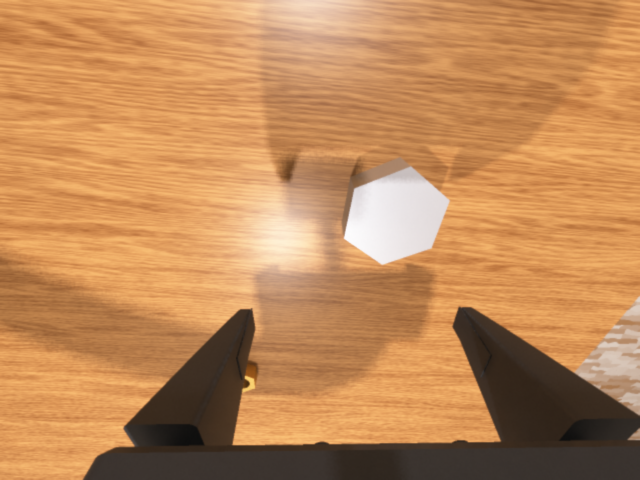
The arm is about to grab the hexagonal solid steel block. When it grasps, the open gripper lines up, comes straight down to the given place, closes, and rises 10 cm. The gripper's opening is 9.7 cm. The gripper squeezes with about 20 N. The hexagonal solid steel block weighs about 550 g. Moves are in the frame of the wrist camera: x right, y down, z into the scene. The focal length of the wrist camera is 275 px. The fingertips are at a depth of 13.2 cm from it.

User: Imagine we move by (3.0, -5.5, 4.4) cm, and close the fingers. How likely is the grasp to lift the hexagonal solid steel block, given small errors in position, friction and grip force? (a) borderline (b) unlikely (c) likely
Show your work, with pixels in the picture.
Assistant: Open fingertips: (317, 213) and (467, 212)
Their height above the table: 1.8 cm
Way in: clear.
The fingers overlap it by 0.6 cm from their tips.
Width at the pads: 6.0 cm
Once gripped, the pads press on it about 5° from head-on.
Weight: about 550 g
Center of mass: (390, 212), 0.2 cm horizontally from the middle of where it's gripped
The pads can hold that.
Answer: c
